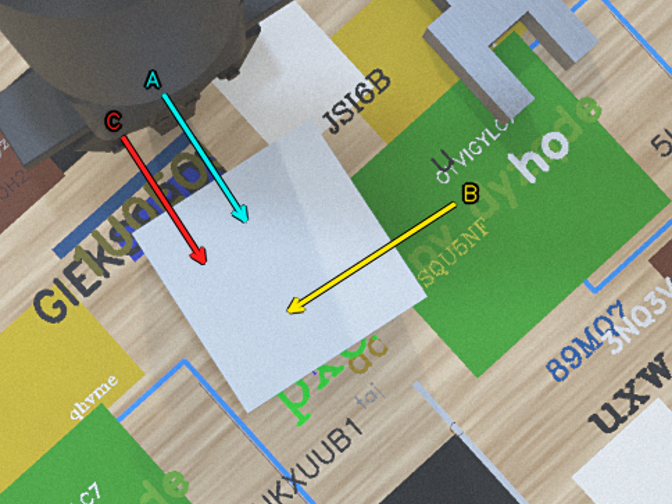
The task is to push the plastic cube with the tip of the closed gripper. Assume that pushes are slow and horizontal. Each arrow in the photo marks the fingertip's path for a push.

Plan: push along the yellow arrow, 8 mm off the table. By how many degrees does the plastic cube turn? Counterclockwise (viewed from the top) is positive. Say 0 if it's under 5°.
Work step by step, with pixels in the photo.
The push goes from (453, 204) to (290, 310).
In the photo, it goes mostly left.
The center of mass is at (276, 271). Projected to the push's height, it's at (275, 275).
The push's line passes below the center of mass.
Pushing left, below the center of mass, turns it clockwise.
Answer: -25
